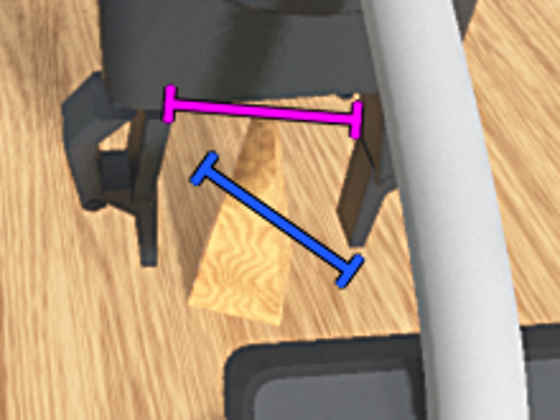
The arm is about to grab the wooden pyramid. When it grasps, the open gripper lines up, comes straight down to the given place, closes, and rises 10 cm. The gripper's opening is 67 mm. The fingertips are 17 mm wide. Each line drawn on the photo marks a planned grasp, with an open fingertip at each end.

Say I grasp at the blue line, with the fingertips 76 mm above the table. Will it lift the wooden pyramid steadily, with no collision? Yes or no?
No
